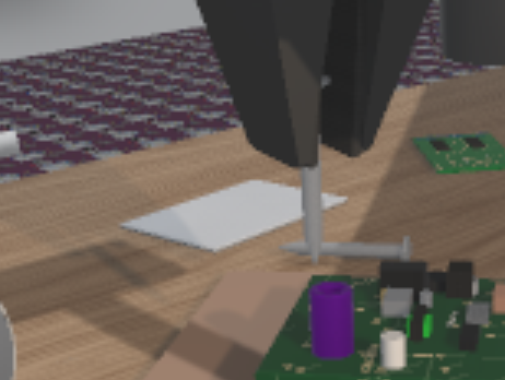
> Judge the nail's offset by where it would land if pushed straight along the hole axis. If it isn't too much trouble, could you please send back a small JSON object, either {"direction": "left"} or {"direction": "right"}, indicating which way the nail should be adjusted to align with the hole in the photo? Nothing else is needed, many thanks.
{"direction": "right"}
